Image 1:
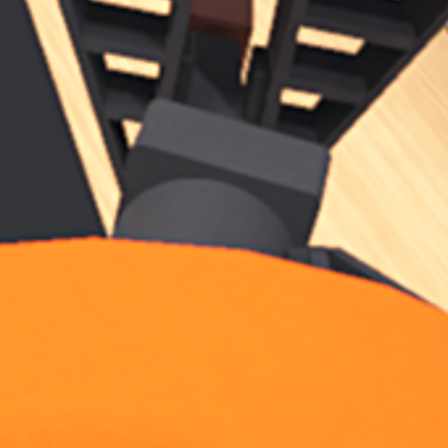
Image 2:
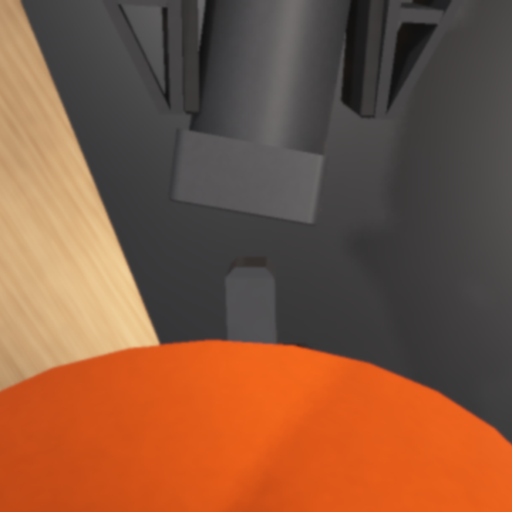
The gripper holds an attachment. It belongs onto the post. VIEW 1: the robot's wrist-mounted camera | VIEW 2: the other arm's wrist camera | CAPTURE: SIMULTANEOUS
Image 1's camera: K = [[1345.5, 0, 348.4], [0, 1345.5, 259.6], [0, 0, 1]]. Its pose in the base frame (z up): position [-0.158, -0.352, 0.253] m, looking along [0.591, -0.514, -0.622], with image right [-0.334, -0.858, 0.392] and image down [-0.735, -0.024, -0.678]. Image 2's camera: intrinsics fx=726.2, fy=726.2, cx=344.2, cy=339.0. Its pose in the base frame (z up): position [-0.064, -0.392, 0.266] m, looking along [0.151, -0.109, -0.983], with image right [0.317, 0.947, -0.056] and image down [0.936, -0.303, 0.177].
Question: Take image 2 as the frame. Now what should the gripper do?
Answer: Swing the attachment's rear end 10 degrees to the left and 3 degrees nearer to the camera, pivoting on its leading end. Move the attachment 10.5 mm further from the camera. Then slide it straight on.
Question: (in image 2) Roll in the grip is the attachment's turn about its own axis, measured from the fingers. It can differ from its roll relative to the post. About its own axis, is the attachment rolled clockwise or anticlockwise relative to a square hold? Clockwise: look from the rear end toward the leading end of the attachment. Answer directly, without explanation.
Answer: Clockwise
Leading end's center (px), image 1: (219, 209)
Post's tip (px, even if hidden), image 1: (203, 238)
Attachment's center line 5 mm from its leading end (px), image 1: (210, 239)
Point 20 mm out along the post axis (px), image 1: (200, 356)
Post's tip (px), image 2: (251, 261)
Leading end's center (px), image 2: (248, 207)
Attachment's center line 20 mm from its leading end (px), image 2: (271, 51)
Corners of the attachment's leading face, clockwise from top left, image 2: (165, 200), (190, 192), (312, 213), (317, 227)
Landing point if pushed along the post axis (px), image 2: (250, 277)
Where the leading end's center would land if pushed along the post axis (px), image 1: (220, 159)
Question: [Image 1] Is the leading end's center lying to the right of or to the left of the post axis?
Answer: Right
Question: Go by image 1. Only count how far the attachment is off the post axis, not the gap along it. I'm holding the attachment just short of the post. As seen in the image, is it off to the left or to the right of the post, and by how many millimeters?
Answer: To the right, 1.7 mm
